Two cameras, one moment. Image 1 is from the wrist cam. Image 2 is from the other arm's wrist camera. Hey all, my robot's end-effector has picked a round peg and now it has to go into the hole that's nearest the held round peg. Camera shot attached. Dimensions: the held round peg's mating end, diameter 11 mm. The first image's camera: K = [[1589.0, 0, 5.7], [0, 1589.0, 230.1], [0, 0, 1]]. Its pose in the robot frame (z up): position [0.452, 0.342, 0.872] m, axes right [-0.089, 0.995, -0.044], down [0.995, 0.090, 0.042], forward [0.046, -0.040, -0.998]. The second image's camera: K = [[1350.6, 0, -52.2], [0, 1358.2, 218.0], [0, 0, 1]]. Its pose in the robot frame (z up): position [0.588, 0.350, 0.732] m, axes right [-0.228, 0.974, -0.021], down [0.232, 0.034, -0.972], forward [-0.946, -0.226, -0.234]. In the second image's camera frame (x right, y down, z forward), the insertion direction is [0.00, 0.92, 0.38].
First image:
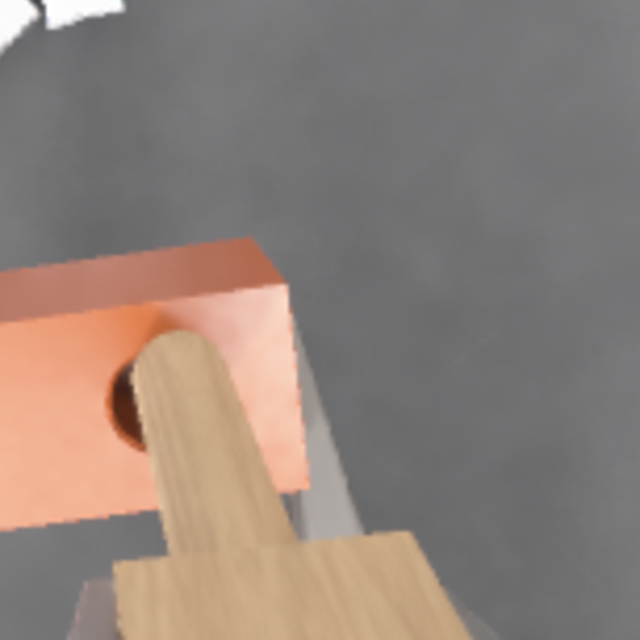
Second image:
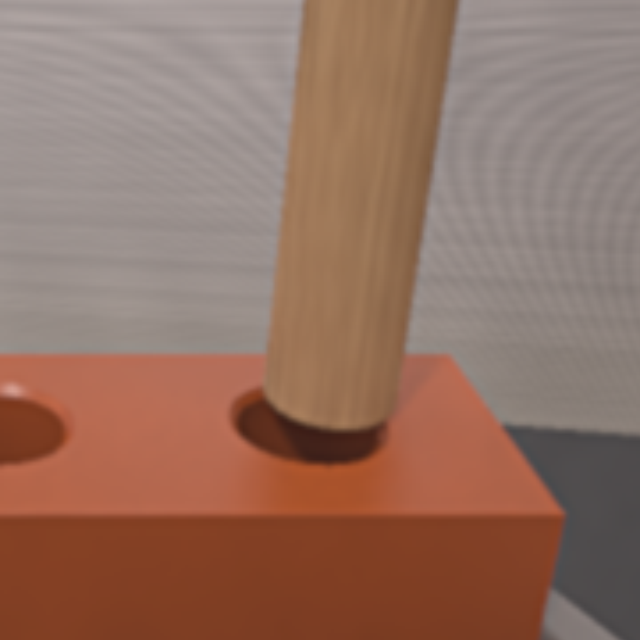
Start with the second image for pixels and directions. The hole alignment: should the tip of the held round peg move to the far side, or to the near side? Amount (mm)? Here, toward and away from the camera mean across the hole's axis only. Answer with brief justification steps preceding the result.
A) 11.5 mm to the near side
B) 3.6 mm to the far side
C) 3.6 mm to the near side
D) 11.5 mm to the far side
The second image: tip at [329, 391], hole at [307, 422]
The first image: tip at [180, 376], hole at [161, 401]
Let g be the gap along the axis, d the offset away from the second image's camera, and s the offset to the right in the second image
s ≈ 1.4 mm
In the second image it looks 2.8 mm out along the axis: 0.87 g + 0.5 d = 2.8
In the first image it looks -2.1 mm out along the axis: 0.31 g - 0.85 d + 0.43 s = -2.1
Solving: g = 1.2 mm, d = 3.6 mm
So: C
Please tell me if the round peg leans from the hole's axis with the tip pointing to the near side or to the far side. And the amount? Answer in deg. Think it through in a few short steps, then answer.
If it were straight, the round peg would be seen about 61° from end-on
It's seen about 58° from end-on
Its back end leans 61 - 58 = 3° to the near side, so its tip points to the far side
So: 3° to the far side
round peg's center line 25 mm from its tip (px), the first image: [205, 460]
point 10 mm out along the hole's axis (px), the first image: [170, 428]
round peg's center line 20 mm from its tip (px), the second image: [357, 174]
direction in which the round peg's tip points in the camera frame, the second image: [0.01, 0.90, 0.43]
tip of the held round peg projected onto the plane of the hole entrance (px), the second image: [327, 403]
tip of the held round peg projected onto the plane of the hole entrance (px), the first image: [179, 373]
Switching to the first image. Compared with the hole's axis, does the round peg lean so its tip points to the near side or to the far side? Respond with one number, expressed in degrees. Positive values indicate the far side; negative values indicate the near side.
-3
